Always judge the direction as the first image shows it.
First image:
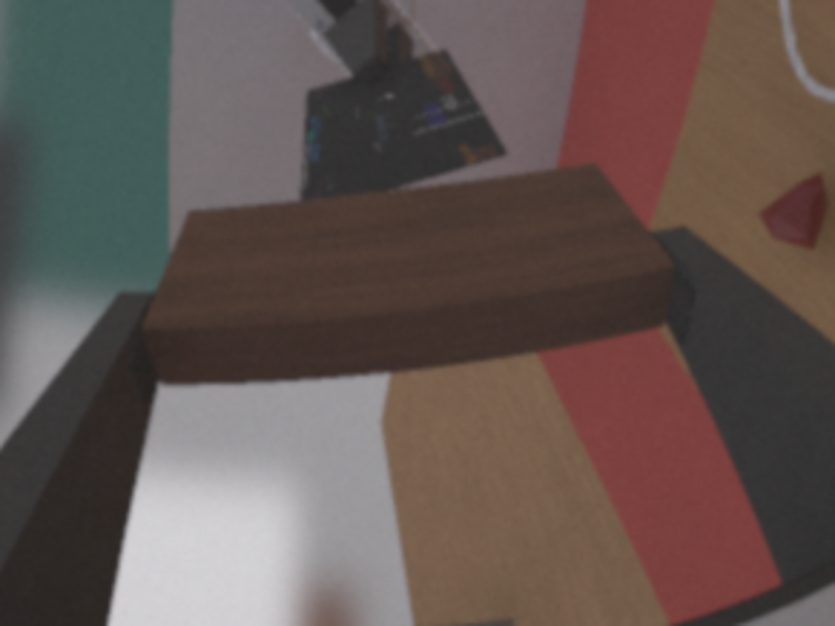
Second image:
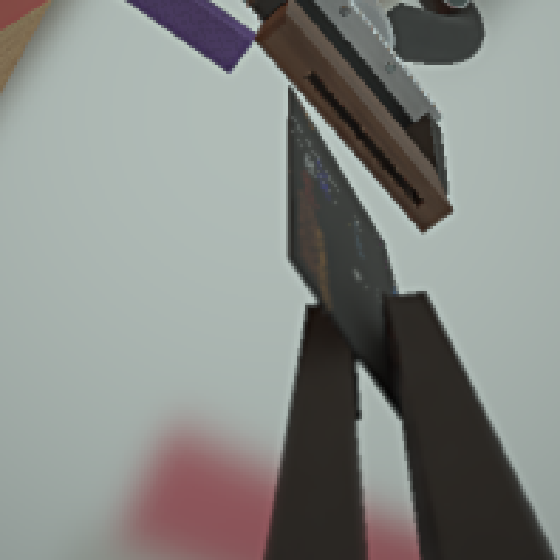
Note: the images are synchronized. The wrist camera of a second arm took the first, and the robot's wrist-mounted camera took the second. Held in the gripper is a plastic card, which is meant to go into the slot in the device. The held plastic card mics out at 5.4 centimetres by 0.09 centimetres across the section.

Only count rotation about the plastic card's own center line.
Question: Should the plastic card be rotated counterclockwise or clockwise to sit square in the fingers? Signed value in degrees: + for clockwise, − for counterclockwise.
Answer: -23
